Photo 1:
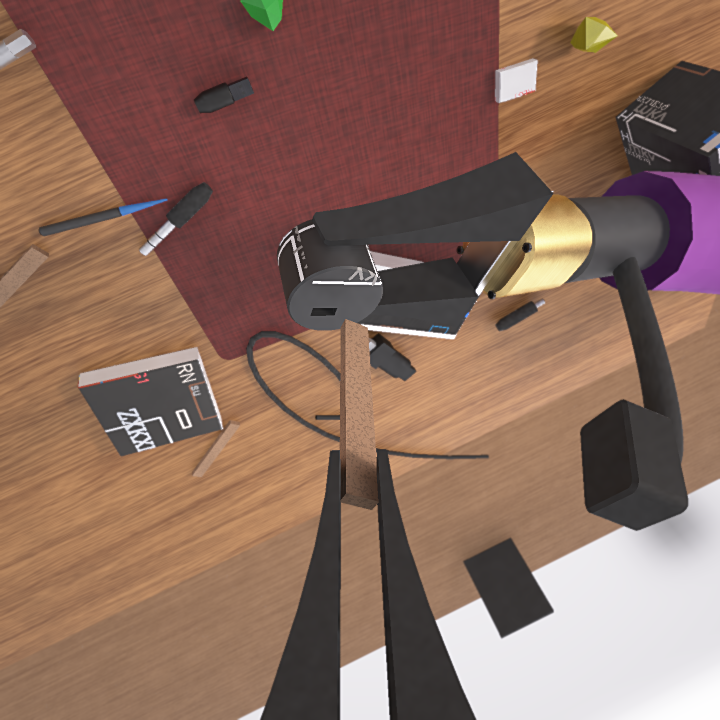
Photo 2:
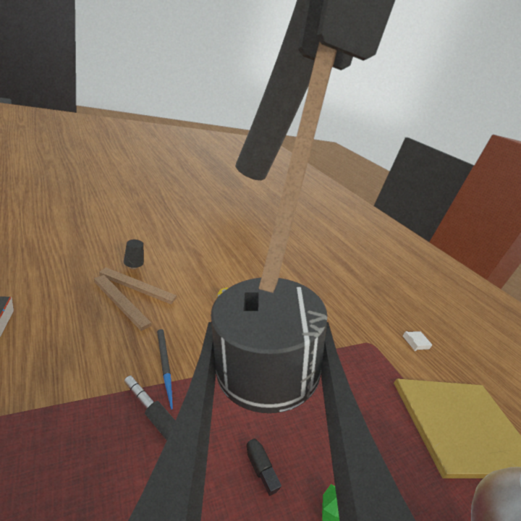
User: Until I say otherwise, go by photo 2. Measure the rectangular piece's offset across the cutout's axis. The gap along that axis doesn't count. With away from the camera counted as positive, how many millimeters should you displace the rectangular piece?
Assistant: 8.6 mm
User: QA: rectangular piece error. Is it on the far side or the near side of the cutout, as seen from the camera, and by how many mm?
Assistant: Near side, 8.6 mm
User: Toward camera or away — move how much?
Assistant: 8.6 mm away from the camera.
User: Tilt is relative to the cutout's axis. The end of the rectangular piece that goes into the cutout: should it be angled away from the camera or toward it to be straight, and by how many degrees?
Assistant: Away from the camera, 17.0°
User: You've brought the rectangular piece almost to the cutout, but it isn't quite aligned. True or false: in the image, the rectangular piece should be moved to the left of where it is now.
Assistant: True
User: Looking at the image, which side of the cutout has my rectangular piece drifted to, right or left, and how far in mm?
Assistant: Right, 5.6 mm
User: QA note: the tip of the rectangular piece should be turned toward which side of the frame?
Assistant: Right
